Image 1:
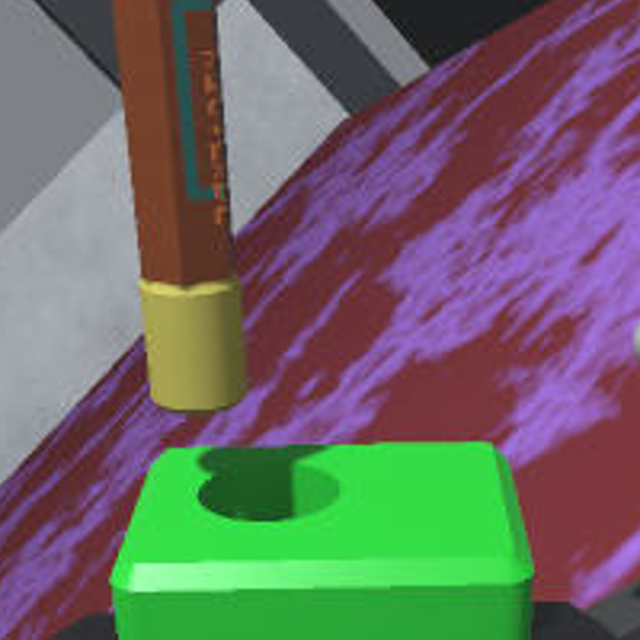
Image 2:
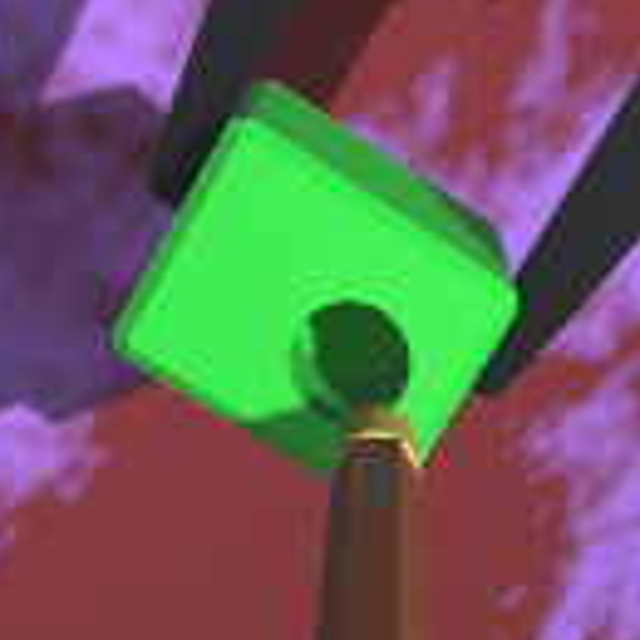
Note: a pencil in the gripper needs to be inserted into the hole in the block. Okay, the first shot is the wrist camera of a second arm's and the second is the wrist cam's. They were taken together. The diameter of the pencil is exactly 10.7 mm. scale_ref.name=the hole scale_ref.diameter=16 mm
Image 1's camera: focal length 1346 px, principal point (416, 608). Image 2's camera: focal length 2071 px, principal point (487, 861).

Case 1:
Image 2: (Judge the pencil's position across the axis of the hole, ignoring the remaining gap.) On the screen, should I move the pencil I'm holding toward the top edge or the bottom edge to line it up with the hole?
top
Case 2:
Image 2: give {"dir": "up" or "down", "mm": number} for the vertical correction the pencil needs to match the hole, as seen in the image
{"dir": "up", "mm": 8.6}
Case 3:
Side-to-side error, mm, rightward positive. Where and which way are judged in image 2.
3.4 mm
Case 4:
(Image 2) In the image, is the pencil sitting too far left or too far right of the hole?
Right
